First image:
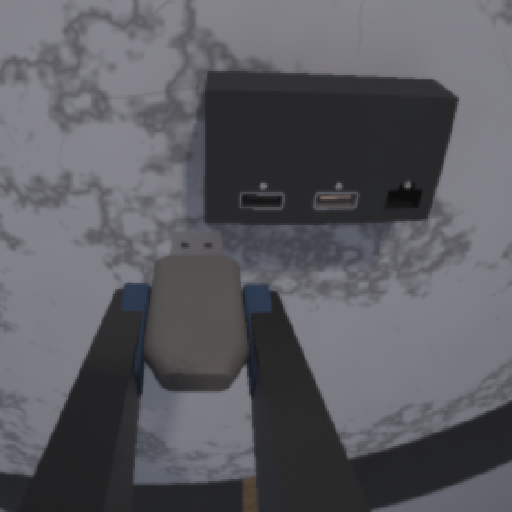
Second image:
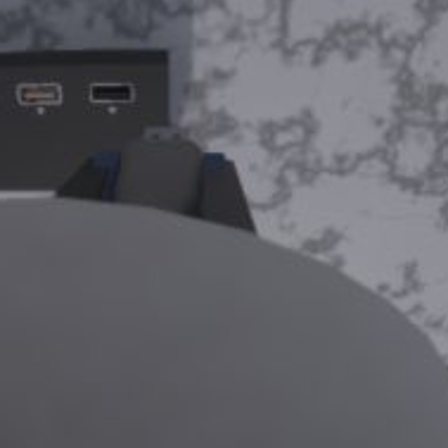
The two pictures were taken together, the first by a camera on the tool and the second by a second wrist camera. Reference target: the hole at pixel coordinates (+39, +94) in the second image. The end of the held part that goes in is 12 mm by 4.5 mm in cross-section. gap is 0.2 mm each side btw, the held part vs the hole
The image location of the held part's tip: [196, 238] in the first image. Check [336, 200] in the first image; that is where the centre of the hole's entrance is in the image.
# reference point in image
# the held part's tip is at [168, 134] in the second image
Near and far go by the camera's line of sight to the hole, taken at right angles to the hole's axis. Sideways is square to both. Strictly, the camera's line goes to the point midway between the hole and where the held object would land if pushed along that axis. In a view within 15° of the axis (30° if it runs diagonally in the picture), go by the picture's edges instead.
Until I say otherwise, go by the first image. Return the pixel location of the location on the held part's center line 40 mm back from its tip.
[195, 373]

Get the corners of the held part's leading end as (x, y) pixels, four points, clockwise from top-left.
[172, 230], [221, 230], [221, 245], [172, 244]

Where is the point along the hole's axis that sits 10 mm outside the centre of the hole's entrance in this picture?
[343, 220]

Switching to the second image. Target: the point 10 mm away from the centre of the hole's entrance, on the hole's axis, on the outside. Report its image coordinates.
[30, 105]

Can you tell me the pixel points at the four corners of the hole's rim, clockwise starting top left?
[19, 86], [58, 85], [59, 101], [20, 102]

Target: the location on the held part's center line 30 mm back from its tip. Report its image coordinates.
[157, 194]

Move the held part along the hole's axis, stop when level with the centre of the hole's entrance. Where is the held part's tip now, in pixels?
[170, 104]

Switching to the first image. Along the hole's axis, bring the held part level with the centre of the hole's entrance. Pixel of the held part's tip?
[201, 188]

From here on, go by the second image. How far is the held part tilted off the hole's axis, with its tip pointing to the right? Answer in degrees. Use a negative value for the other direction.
+2

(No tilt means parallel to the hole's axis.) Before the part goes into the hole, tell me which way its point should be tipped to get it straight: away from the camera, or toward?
Away

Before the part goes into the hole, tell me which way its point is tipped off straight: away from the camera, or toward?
Toward

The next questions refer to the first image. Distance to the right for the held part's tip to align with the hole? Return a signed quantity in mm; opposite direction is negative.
+38.6

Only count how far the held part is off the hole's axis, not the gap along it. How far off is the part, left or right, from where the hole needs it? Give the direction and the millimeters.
38.6 mm left
